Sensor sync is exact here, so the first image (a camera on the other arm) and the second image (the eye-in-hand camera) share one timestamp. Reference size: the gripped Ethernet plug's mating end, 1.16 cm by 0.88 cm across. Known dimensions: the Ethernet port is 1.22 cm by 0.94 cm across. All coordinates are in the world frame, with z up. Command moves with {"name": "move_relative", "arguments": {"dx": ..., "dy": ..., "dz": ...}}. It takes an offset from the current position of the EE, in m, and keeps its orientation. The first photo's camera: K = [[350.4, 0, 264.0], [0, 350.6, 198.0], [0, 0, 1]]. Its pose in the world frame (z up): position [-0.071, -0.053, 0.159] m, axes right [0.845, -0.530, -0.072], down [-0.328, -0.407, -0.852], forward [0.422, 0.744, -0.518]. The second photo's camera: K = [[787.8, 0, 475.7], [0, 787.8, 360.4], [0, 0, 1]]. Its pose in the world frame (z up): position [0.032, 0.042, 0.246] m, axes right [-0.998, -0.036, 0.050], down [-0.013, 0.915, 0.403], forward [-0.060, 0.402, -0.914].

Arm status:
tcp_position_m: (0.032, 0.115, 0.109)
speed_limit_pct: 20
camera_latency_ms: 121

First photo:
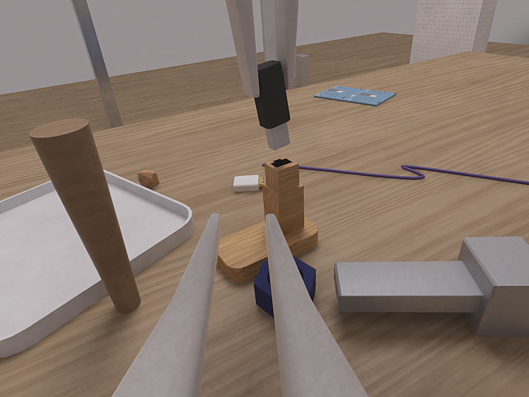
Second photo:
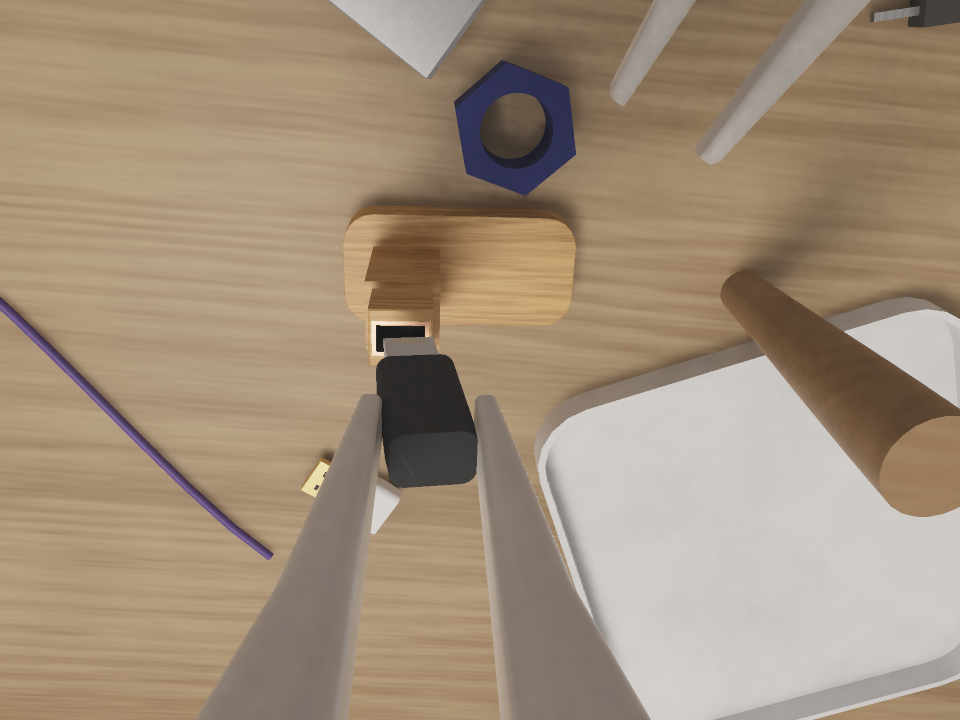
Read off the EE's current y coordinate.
0.115 m
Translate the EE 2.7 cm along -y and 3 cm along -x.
{"name": "move_relative", "arguments": {"dx": -0.030, "dy": -0.027, "dz": 0.000}}
